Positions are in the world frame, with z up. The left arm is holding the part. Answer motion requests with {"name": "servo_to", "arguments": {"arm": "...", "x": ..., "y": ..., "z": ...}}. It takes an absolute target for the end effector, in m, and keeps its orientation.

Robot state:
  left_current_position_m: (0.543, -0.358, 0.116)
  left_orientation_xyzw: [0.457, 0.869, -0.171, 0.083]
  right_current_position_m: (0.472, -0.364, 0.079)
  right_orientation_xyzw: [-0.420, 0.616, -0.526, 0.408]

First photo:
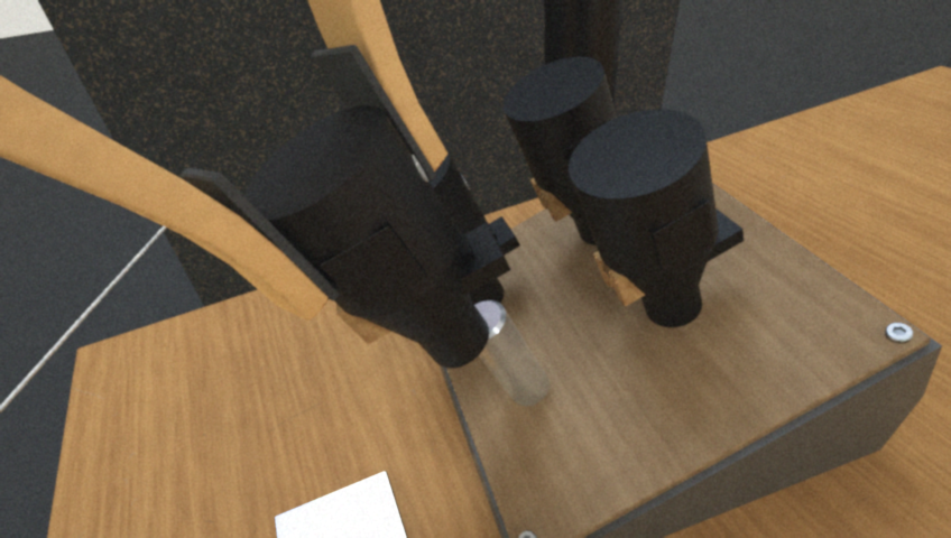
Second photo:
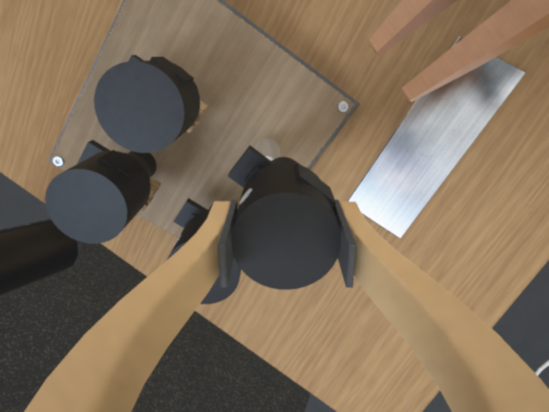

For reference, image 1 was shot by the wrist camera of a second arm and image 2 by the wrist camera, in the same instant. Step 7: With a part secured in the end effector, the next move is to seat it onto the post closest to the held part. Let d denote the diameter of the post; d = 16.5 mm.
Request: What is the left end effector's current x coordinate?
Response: 0.543
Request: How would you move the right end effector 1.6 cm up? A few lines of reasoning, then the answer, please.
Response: Now at (0.472, -0.364, 0.079)
Move by (0.000, 0.000, 0.016)
x: 0.472 + 0.000 = 0.472
y: -0.364 + 0.000 = -0.364
z: 0.079 + 0.016 = 0.095
Final answer: {"name": "servo_to", "arguments": {"arm": "right", "x": 0.472, "y": -0.364, "z": 0.095}}
